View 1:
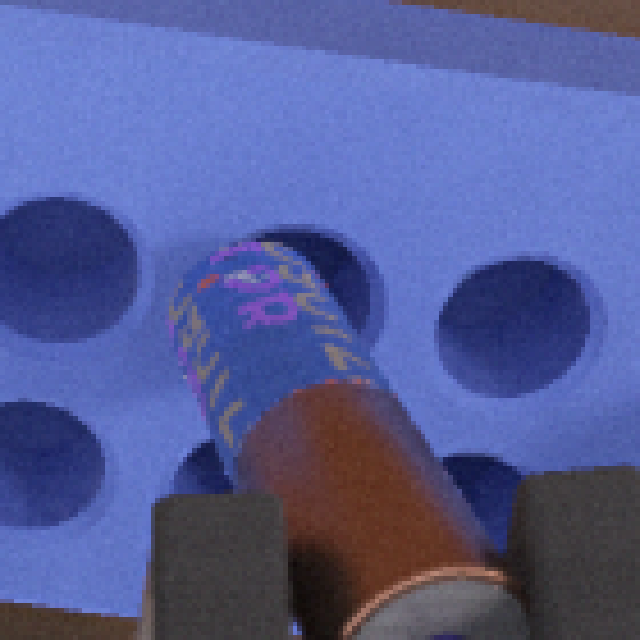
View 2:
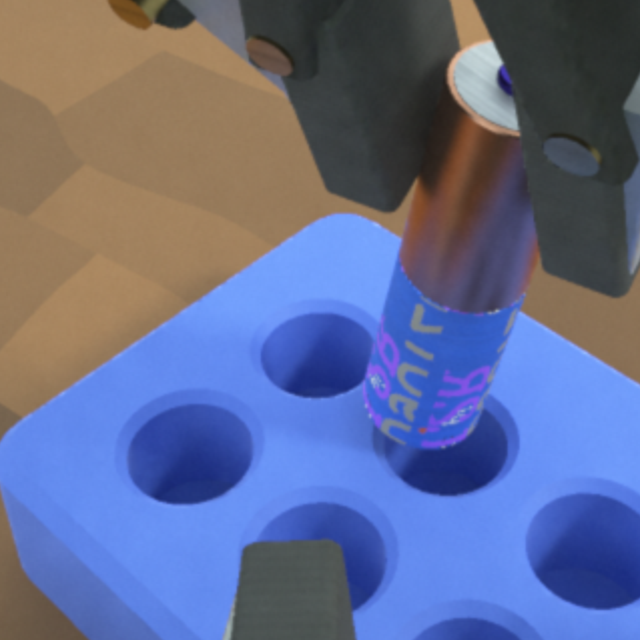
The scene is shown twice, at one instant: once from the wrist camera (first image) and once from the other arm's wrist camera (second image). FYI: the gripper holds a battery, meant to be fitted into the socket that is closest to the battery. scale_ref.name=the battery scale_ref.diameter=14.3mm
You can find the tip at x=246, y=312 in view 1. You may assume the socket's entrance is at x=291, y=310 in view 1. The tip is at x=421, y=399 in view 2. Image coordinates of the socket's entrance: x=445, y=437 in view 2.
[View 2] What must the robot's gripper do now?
Tilt the battery's rear end 9.6° left and 5.0° farther from the camera, pivoting on its tip. Shift the battery 3 mm right and 3 mm closer to the camera. Then slide it straight in.
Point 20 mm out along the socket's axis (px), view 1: x=312, y=427
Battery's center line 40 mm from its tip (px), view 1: x=388, y=573
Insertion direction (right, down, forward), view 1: [0.01, -0.28, 0.96]
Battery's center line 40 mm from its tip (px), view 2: x=497, y=161
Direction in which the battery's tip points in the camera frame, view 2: [-0.18, 0.73, 0.66]
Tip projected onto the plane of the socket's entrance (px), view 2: x=420, y=414
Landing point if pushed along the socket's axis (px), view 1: x=244, y=298
